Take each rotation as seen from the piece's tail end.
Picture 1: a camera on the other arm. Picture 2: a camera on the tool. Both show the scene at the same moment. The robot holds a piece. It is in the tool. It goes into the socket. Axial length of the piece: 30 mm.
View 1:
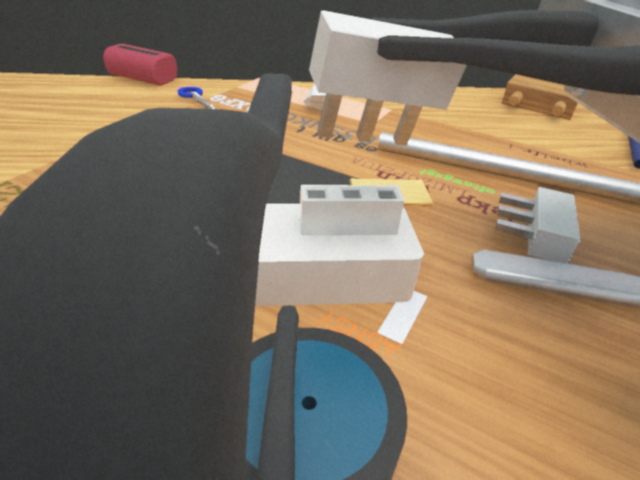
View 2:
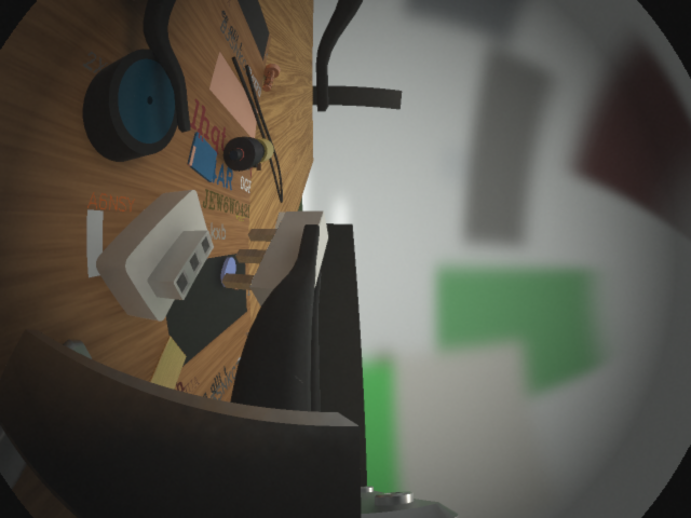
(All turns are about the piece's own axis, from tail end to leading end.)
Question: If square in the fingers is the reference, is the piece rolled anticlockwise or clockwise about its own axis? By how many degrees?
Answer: 7° anticlockwise
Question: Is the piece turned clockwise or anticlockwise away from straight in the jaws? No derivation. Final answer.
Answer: anticlockwise
